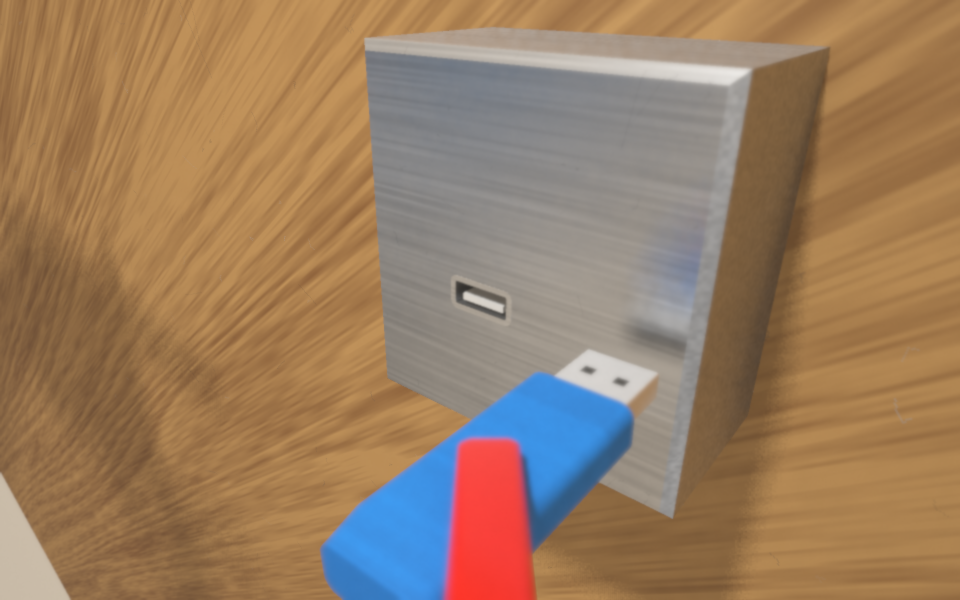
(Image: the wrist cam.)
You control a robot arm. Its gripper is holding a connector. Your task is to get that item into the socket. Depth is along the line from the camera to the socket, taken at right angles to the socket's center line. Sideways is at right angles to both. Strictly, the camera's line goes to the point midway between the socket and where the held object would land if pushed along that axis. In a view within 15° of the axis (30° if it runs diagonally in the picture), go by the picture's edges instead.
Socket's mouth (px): (480, 300)
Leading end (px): (621, 372)
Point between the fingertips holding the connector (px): (489, 481)
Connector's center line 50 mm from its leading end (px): (385, 583)
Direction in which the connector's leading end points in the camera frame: [0.62, -0.34, 0.70]
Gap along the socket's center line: 6.8 mm
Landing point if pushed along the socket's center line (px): (641, 354)

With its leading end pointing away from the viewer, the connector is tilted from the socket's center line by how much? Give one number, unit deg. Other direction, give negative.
0

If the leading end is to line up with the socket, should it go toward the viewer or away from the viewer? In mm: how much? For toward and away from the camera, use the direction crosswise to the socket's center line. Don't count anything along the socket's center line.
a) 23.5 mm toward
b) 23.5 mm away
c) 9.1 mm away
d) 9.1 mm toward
b

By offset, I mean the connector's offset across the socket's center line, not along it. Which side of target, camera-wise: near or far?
Near.

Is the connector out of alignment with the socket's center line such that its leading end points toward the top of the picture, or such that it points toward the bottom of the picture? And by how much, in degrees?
0°
